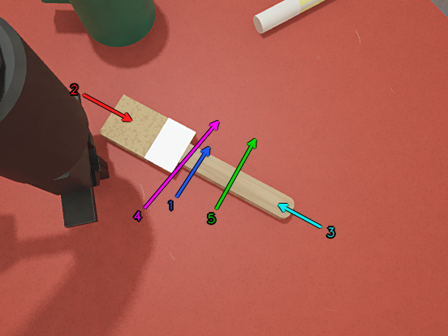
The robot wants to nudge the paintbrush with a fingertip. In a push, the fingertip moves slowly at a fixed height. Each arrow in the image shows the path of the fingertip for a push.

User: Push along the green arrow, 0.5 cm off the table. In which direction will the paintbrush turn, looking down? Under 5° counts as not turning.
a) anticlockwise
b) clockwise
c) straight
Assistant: a
